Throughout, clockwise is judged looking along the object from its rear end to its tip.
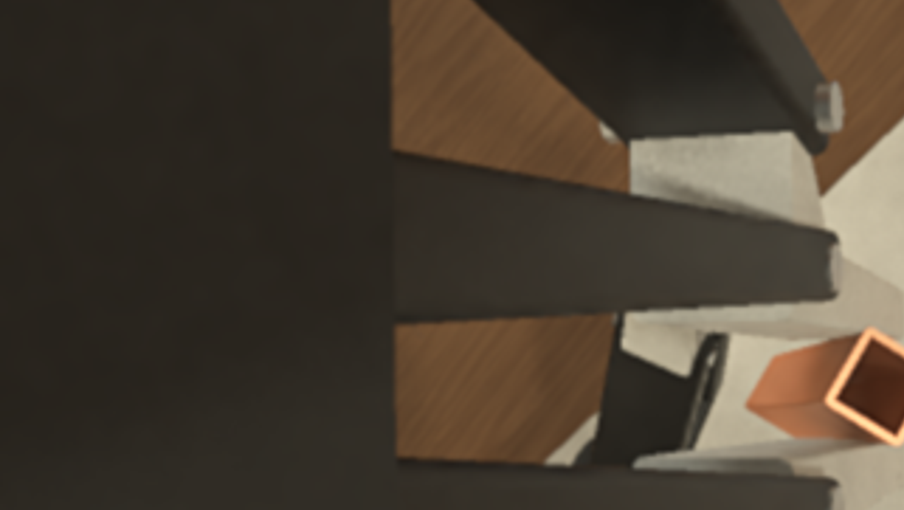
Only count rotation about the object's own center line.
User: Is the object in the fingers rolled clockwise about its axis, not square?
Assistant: yes
